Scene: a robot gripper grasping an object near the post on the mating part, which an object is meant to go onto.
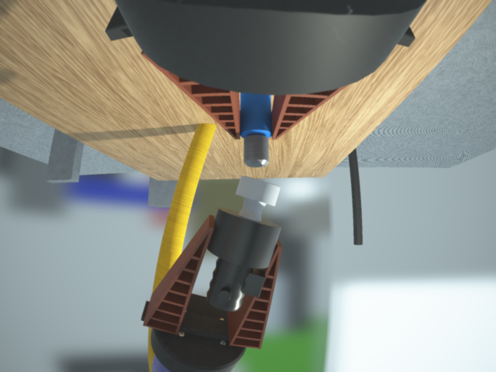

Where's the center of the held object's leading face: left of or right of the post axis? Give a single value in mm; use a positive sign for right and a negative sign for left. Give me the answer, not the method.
3

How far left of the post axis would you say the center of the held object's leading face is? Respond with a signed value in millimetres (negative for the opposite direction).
-3

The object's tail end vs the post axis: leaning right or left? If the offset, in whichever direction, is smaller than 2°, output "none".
Left

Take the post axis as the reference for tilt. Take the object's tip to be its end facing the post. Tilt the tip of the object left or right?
Left
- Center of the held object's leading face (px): [260, 181]
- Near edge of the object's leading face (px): [260, 179]

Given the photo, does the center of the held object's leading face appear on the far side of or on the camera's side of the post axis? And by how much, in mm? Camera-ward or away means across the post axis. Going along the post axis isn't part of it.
Unclear from this view: somewhere between 1 mm to the far side and 14 mm to the far side. I'd look again from closer, or from another side.

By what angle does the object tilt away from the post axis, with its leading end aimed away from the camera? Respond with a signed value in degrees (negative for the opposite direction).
-3.7

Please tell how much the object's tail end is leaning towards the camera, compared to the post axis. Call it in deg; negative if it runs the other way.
-3.7
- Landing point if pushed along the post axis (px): [260, 166]
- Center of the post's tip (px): [256, 165]
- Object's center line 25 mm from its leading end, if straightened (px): [261, 222]
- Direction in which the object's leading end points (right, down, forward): [0.29, -0.96, 0.04]
